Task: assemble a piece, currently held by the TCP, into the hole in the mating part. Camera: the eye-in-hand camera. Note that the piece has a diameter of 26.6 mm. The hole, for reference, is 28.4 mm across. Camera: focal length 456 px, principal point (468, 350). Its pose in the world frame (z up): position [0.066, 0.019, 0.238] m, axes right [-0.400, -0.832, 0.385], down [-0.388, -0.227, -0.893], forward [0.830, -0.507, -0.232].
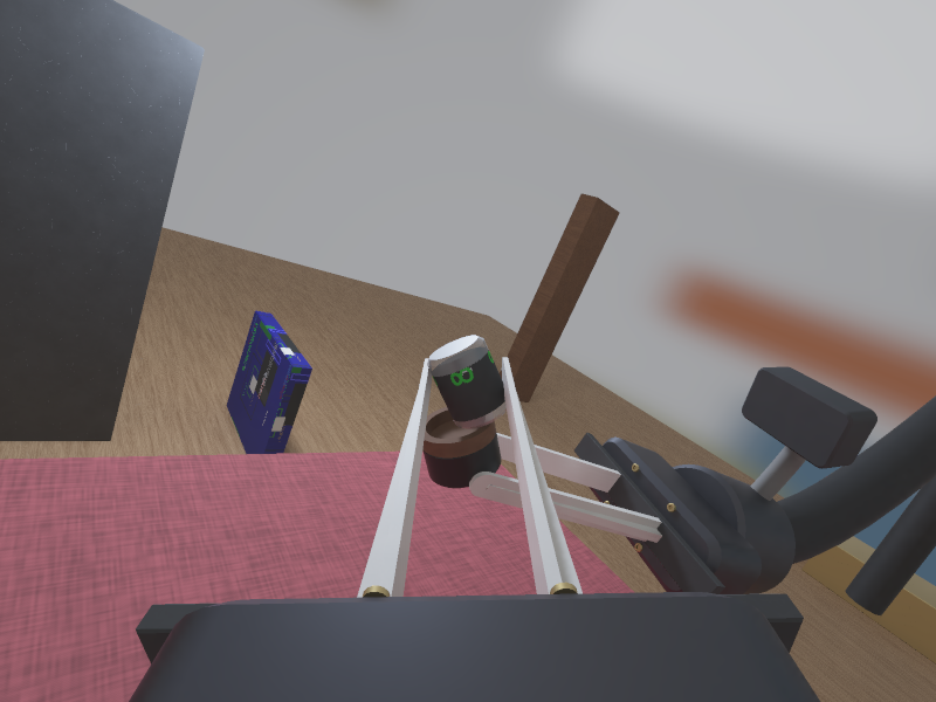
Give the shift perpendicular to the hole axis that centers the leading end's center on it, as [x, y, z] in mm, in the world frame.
[12.4, 7.6, -7.0]

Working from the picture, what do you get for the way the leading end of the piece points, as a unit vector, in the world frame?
[-0.30, -0.66, -0.69]

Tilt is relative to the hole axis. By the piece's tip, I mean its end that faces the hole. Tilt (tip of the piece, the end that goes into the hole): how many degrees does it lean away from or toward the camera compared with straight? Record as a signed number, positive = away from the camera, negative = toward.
-6°

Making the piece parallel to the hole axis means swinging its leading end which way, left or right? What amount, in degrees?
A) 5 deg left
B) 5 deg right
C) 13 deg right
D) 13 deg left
D

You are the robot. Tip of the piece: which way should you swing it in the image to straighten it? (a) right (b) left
b

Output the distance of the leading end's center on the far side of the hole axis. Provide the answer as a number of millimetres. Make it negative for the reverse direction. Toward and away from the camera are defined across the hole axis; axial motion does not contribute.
-9

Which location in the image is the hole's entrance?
(455, 422)

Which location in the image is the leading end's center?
(484, 414)

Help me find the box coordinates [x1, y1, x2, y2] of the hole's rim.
[425, 407, 485, 438]

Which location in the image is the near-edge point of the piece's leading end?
(486, 424)

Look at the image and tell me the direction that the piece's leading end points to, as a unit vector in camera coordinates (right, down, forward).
[0.40, 0.88, 0.25]

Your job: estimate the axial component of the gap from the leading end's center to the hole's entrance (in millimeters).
6 mm

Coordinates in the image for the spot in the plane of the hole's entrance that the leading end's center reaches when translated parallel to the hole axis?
(486, 425)

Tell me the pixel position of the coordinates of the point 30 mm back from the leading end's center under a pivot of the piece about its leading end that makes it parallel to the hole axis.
(472, 352)
